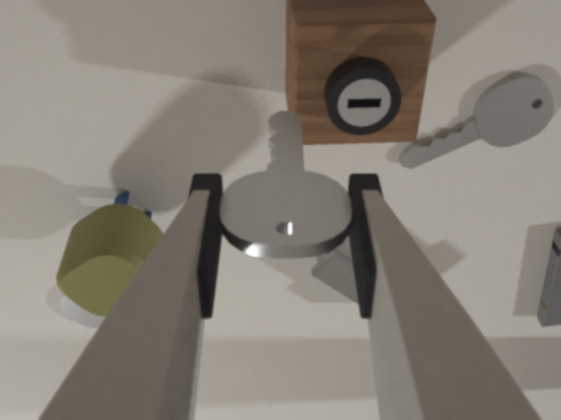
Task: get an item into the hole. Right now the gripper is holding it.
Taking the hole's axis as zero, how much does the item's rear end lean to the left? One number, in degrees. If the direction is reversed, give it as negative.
3
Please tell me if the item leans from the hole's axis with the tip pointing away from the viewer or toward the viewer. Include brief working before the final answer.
Tip at (284, 114)
50 mm back along its center line: (285, 228)
If it were straight, that would be at (300, 236)
The difference has a component of 11.3 px toward the viewer
At about 3.76 px/mm, that's 11.3 / 3.76 = 3.0 mm
Its rear end leans asin(3.0 / 50) = 3° that way, so its tip points away from the viewer
Final answer: away
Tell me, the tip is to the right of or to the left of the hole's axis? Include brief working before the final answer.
Tip at (284, 114), hole at (364, 103)
Gap along the axis ≈ 6.5 mm
Pushed straight in, it lands at (282, 102)
Its miss has a component of 79.0 px to the left
Scale that way ≈ 3.64 px/mm
Offset = 79.0 / 3.64 = 21.7 mm
Final answer: left
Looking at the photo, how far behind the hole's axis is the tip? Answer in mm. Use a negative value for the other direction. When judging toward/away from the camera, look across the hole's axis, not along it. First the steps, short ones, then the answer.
Tip at (284, 114), hole at (364, 103)
Gap along the axis ≈ 6.5 mm
Pushed straight in, it lands at (282, 102)
Its miss has a component of 20.3 px toward the viewer
Scale that way ≈ 3.18 px/mm
Offset = 20.3 / 3.18 = 6.4 mm
Final answer: -6.4
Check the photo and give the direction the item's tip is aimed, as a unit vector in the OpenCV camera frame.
[0.00, -0.59, 0.80]
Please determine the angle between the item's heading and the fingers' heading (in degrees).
0°
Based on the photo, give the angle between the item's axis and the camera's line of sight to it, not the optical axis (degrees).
27°
